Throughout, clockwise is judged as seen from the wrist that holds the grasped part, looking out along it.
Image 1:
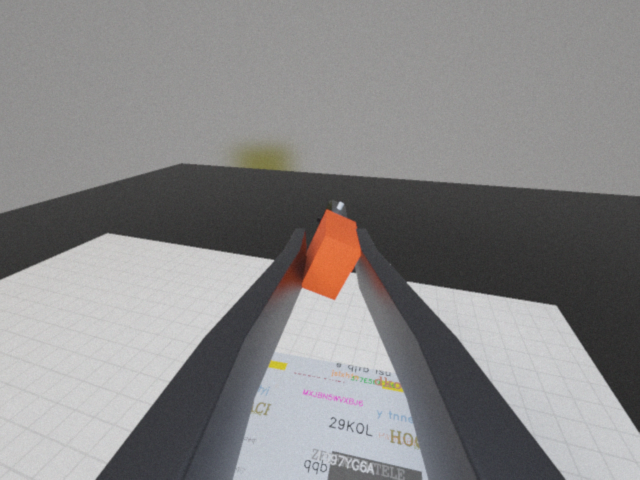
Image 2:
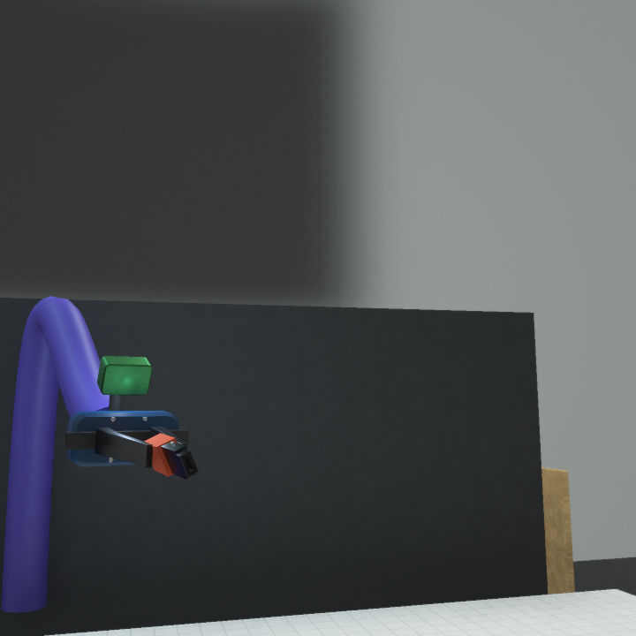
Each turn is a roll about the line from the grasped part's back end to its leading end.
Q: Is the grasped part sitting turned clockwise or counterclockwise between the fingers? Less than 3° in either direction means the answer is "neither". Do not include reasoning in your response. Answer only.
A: clockwise

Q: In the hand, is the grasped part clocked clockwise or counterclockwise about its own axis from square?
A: clockwise
